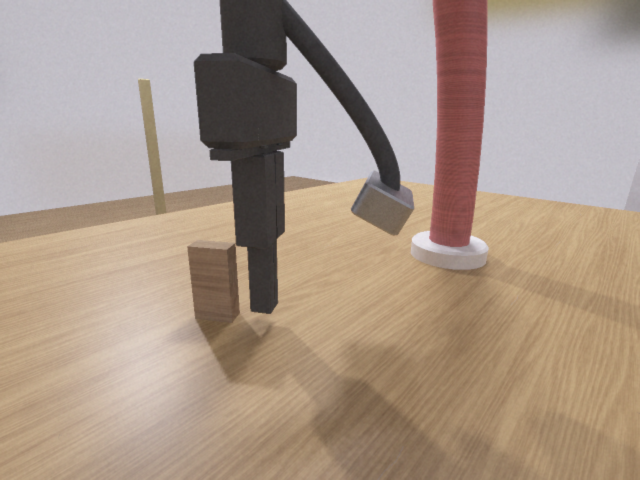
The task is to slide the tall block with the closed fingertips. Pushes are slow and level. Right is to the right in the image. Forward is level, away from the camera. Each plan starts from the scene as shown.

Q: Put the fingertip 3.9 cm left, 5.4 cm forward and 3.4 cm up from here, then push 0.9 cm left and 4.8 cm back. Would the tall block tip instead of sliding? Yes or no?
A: Yes

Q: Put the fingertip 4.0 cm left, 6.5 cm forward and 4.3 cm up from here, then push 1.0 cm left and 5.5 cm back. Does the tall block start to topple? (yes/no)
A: yes

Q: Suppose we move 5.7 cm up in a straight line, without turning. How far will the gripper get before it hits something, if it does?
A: All the way
